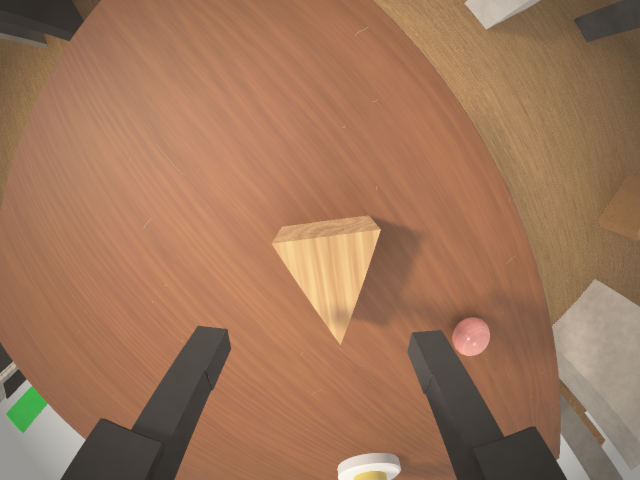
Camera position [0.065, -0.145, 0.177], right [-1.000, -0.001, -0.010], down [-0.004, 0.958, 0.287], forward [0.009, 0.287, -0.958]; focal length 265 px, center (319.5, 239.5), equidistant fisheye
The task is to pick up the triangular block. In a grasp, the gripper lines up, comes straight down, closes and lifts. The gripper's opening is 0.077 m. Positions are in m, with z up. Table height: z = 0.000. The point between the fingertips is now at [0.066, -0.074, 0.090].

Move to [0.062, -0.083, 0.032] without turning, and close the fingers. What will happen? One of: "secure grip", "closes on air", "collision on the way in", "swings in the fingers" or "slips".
secure grip
